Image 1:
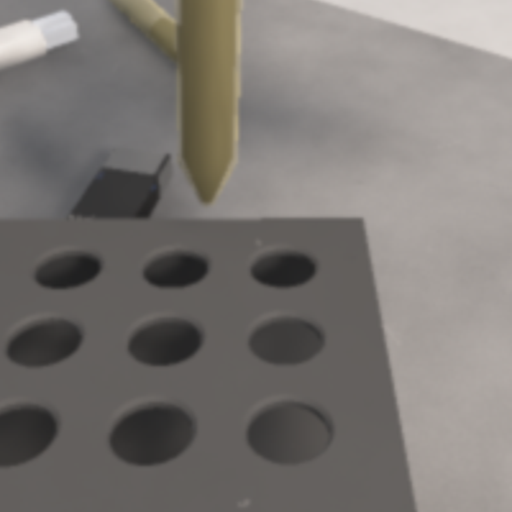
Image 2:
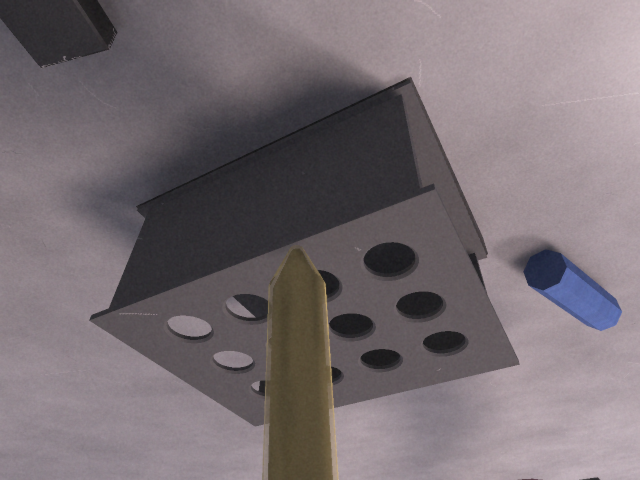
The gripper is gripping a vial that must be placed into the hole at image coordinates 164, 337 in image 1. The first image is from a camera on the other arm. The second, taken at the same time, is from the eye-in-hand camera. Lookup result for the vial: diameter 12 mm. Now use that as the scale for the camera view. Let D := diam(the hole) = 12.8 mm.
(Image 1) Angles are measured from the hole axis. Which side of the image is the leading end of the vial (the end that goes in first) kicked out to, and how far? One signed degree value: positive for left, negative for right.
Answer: 2°

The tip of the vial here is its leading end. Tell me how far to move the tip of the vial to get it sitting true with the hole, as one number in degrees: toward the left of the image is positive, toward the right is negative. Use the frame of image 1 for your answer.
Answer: -2°

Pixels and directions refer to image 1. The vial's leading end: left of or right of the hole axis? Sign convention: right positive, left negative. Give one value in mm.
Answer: 9.6

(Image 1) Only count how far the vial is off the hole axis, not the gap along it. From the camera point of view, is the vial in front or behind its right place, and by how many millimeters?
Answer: Behind, 37.7 mm

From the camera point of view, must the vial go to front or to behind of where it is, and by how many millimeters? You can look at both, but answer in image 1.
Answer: To front, 37.7 mm

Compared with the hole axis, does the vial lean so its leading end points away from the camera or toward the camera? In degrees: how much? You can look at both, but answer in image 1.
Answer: away, 3 degrees
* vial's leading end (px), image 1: (207, 202)
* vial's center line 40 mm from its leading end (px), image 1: (208, 25)
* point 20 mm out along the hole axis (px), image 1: (156, 242)
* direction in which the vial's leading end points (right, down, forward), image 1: [-0.05, 0.83, 0.55]
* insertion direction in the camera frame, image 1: [-0.01, 0.86, 0.51]
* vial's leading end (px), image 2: (296, 249)
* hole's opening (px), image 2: (350, 327)
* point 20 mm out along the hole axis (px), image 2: (352, 393)
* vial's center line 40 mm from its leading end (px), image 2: (299, 426)
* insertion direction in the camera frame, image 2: [0.00, -0.72, 0.70]
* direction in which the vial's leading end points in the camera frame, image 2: [-0.07, -0.73, 0.68]
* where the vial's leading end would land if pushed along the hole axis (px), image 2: (297, 238)
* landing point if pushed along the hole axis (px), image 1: (207, 216)

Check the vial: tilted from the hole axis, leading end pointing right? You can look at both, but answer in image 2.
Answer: no
